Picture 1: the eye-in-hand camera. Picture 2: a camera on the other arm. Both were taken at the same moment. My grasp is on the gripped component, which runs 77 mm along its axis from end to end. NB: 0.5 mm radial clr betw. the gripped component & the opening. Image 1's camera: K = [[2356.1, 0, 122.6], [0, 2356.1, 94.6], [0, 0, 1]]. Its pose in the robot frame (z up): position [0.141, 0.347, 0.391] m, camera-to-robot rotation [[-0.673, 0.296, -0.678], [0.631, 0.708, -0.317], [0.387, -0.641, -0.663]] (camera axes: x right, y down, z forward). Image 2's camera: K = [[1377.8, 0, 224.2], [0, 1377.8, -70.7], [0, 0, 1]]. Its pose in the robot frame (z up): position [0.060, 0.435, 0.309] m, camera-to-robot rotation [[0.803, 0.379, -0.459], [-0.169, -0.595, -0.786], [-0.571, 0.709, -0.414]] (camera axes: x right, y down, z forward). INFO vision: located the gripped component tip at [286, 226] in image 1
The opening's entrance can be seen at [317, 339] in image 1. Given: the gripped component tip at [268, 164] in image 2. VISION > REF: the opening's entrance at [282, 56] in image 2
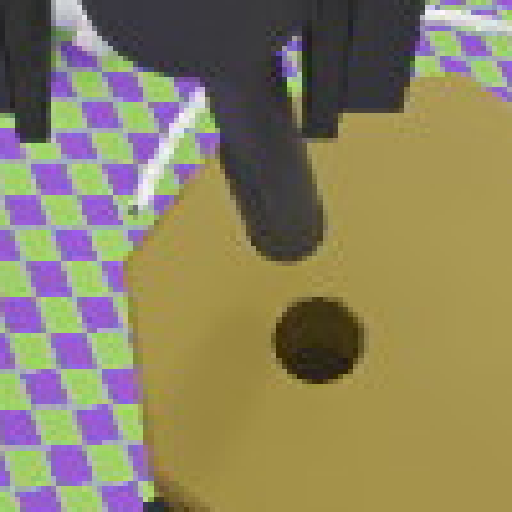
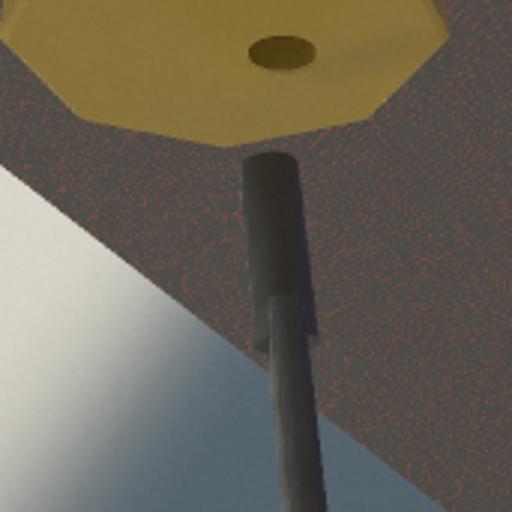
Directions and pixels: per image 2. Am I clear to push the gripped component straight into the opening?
No. Tilt the gripped component's rear end 4 degrees left and 2 degrees closer to the camera, pivoting on its leading end. Shift the gripped component 1.7 mm right and 7.2 mm closer to the camera. Then slide it straight in.

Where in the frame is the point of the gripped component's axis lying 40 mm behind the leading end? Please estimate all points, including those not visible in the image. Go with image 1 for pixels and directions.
[230, 50]

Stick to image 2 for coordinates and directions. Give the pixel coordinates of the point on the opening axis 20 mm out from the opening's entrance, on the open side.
[287, 228]

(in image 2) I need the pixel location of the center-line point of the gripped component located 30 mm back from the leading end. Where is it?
[298, 452]

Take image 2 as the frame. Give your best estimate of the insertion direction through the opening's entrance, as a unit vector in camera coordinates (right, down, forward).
[0.00, -0.80, 0.60]

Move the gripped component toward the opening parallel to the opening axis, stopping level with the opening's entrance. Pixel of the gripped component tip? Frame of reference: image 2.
[267, 90]

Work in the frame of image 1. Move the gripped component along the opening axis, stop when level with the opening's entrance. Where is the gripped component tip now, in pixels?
[287, 258]
